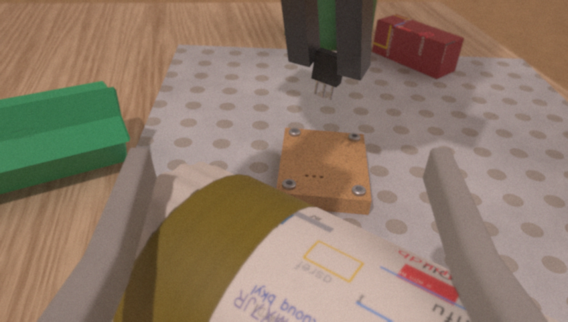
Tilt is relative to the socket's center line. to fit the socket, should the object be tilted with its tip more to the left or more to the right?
right

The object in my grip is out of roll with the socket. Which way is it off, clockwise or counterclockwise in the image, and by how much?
Clockwise, by 25°.

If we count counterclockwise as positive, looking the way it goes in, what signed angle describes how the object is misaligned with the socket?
-25°

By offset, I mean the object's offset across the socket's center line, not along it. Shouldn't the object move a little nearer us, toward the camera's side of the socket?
No
